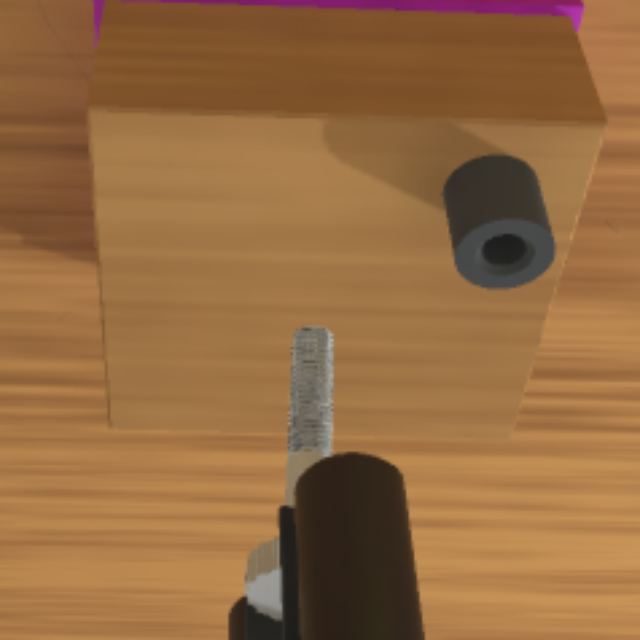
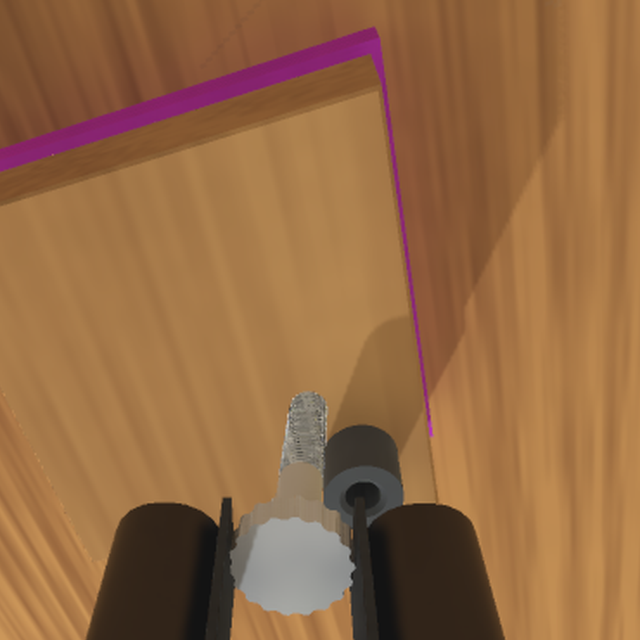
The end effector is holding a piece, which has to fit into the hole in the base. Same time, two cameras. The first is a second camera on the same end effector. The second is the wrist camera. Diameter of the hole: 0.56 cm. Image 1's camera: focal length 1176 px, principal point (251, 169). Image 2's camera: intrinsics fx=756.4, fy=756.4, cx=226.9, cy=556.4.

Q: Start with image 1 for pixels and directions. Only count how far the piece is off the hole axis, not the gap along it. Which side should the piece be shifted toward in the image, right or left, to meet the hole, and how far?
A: Right, 24.4 mm

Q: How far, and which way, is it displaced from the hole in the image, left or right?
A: 24.4 mm left

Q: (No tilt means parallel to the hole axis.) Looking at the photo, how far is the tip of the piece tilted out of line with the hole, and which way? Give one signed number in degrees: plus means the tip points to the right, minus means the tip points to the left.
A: 3.7°

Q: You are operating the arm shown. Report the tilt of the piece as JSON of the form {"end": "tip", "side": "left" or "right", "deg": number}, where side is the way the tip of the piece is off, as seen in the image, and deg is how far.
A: {"end": "tip", "side": "right", "deg": 3.7}

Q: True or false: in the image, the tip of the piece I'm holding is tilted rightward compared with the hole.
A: True
